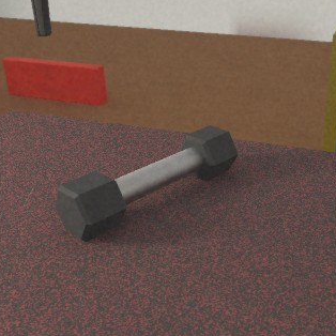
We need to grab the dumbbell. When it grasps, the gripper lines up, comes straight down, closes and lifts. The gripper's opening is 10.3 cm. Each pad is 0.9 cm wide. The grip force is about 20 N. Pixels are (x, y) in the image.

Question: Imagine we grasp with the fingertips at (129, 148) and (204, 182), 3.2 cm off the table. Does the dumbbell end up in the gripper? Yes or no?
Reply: No
